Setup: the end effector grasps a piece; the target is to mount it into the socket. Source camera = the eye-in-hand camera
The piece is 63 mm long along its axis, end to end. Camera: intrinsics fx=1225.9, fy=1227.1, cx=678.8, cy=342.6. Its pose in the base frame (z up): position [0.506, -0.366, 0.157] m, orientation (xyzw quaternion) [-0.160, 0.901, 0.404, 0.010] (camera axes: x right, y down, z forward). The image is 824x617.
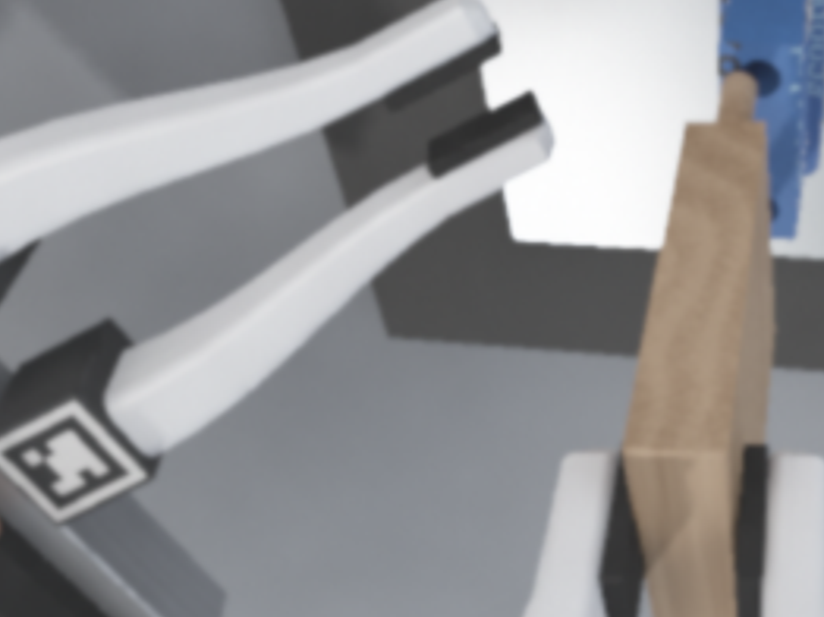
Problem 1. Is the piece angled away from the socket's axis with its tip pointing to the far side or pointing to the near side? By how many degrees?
Far side, 2°
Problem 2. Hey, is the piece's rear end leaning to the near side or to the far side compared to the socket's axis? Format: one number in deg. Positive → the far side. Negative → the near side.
-2
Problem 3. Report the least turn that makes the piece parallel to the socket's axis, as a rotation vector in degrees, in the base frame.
[-2, 1, 0]
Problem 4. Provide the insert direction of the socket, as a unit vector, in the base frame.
[0.00, 0.00, -1.00]
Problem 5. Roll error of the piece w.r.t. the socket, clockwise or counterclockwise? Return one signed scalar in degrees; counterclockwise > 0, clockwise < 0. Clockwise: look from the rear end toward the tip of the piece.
2
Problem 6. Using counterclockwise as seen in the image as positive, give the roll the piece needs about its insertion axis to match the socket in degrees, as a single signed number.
-2
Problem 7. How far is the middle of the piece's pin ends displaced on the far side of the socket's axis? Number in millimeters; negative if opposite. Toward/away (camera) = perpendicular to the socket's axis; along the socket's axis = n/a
0.7
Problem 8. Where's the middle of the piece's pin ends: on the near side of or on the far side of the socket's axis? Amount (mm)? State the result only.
Far side, 0.7 mm
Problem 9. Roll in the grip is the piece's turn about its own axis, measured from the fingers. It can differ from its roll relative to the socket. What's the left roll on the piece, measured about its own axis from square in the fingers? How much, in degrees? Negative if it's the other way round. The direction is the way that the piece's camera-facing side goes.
0
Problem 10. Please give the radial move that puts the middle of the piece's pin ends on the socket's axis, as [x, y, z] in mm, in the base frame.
[-1.7, -1.0, 0.0]
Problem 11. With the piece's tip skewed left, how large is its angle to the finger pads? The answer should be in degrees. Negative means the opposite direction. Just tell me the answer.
-2
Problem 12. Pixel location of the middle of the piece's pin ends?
(743, 155)
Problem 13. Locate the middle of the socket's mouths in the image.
(759, 147)
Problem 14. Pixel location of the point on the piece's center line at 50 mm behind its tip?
(703, 454)
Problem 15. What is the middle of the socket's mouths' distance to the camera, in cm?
16.1 cm
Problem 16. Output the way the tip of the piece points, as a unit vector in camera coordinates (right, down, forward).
[0.12, -0.71, 0.70]
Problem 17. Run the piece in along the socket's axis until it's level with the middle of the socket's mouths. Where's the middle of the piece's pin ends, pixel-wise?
(744, 149)
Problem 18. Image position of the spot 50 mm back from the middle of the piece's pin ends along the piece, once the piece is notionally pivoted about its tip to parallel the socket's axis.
(687, 461)
